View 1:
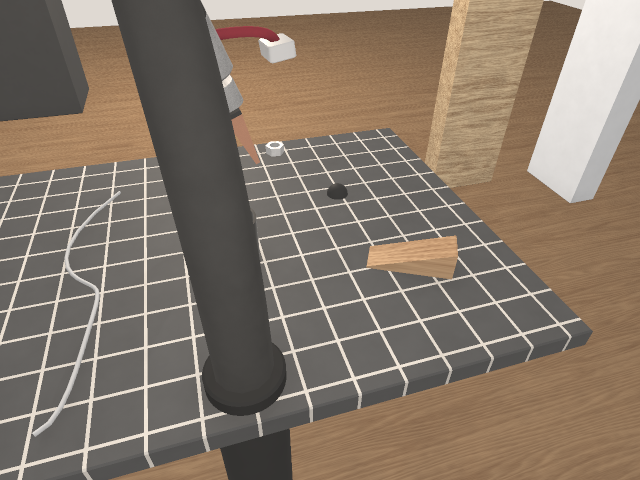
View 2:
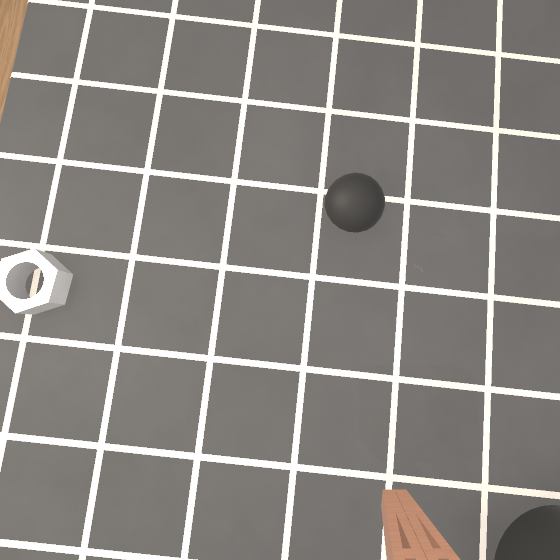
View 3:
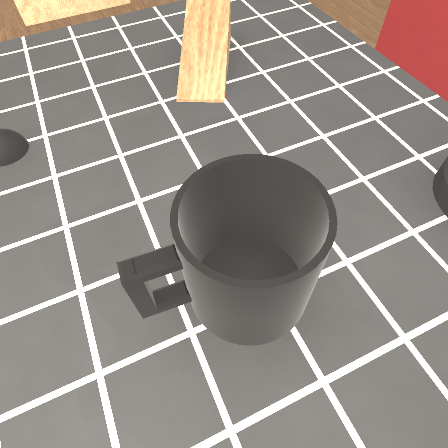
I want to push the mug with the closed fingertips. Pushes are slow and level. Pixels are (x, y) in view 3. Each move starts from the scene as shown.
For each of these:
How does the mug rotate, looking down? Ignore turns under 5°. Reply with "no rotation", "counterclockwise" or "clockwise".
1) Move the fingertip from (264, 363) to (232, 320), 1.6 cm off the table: clockwise
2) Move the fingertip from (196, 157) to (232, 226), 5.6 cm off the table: no rotation
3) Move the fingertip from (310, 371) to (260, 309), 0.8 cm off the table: no rotation
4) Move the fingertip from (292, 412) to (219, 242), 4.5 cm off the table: clockwise
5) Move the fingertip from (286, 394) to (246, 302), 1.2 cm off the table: no rotation
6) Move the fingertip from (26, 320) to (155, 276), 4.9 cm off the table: no rotation
